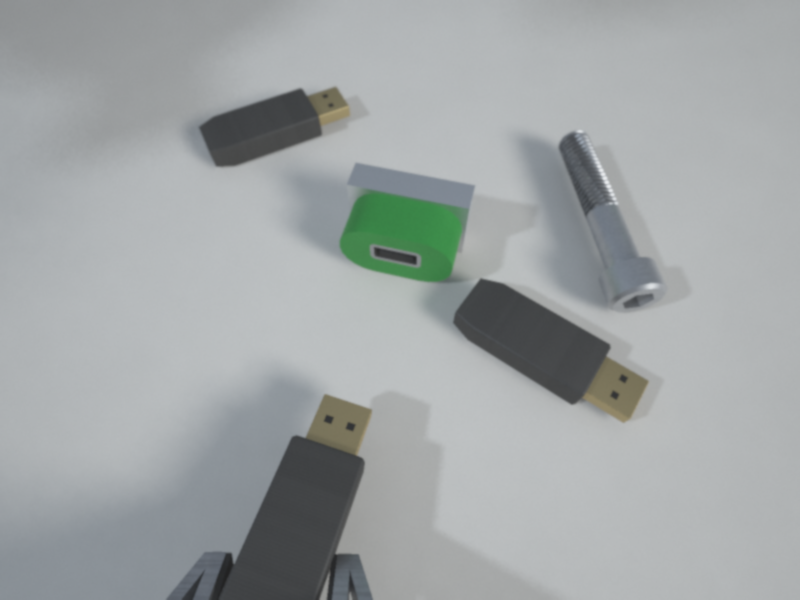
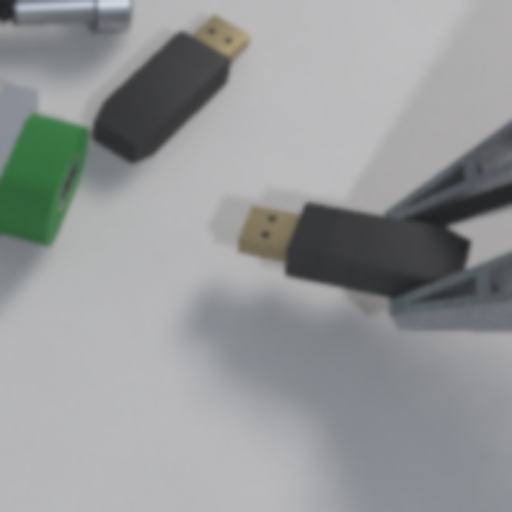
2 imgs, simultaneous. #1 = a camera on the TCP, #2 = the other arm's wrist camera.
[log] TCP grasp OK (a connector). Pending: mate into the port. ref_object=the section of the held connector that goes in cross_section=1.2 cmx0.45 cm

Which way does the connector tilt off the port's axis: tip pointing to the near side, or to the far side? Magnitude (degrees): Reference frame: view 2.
far side, 8°

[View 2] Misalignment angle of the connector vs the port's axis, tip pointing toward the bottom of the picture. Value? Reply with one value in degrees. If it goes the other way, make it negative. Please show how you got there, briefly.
Tip at [244, 228]
30 mm back along its center line: [372, 253]
If it were straight, that would be at [370, 261]
The difference has a component of 7.8 px toward the top of the picture
At about 4.47 px/mm, that's 7.8 / 4.47 = 1.7 mm
Its back end leans asin(1.7 / 30) = 3° that way, so its tip points toward the bottom of the picture
Answer: 3

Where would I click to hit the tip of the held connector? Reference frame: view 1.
[348, 404]

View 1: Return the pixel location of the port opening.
[395, 255]

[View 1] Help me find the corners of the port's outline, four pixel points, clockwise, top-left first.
[373, 246], [417, 255], [416, 265], [374, 256]

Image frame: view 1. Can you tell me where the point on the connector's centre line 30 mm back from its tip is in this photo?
[296, 535]

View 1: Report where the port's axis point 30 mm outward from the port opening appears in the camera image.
[364, 353]

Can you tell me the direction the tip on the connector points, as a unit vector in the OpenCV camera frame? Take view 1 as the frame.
[0.29, -0.77, 0.57]

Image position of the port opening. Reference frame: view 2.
[68, 183]

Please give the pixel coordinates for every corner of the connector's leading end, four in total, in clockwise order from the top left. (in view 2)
[252, 204], [251, 218], [236, 253], [237, 239]

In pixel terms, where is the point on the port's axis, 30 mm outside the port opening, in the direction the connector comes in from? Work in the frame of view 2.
[189, 214]

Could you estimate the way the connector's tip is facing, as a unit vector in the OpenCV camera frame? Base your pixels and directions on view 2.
[-0.91, -0.25, 0.32]

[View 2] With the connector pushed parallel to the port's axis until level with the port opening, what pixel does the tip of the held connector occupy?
[68, 183]

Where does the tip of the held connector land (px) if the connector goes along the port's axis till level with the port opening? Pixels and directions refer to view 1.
[395, 256]

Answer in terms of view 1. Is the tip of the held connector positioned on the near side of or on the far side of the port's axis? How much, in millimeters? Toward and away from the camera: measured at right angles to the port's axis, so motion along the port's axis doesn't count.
far side, 0.1 mm

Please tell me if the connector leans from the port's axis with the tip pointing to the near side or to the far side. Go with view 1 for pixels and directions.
far side

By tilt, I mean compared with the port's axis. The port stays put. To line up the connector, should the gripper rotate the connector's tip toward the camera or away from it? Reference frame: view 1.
Rotate the tip 8° toward the camera.
